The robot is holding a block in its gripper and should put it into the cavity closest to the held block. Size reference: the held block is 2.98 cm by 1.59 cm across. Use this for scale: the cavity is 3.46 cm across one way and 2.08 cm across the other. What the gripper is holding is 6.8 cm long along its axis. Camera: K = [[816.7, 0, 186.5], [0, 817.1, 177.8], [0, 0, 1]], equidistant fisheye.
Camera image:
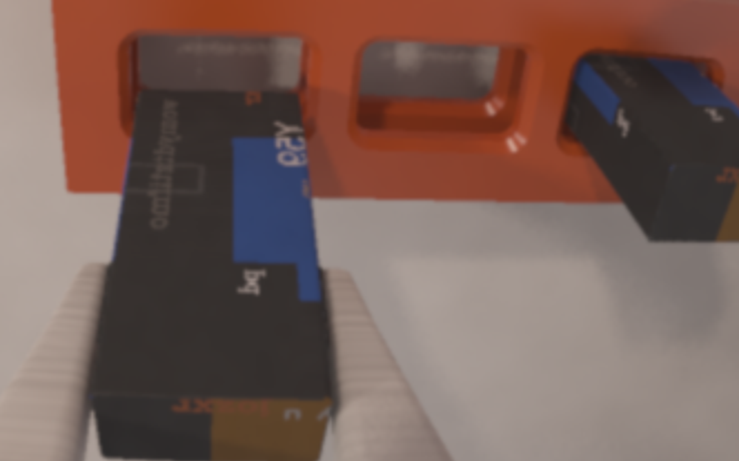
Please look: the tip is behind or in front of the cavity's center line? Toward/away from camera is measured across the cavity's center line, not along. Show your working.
Tip at x=218, y=125, cavity at x=219, y=90
Gap along the axis ≈ 4.8 mm
Pushed straight in, it lands at x=218, y=113
Its miss has a component of 23.4 px away from the viewer
Scale that way ≈ 4.67 px/mm
Offset = 23.4 / 4.67 = 5.0 mm
Final answer: Behind
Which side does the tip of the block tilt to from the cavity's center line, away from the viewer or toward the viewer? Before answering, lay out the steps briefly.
If it were straight, the block would be seen about 28° from end-on
It's seen about 35° from end-on
Its back end leans 35 - 28 = 7° away from the viewer, so its tip points toward the viewer
Final answer: Toward
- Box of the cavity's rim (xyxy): [126, 38, 313, 140]
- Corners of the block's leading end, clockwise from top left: x=137, y=88, x=300, y=91, x=294, y=160, x=141, y=157
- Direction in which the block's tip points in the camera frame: [0.04, -0.63, 0.78]
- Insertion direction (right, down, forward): [0.04, -0.52, 0.85]
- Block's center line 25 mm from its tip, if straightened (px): x=216, y=197
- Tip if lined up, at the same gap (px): x=218, y=101
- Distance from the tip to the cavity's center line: 5.0 mm
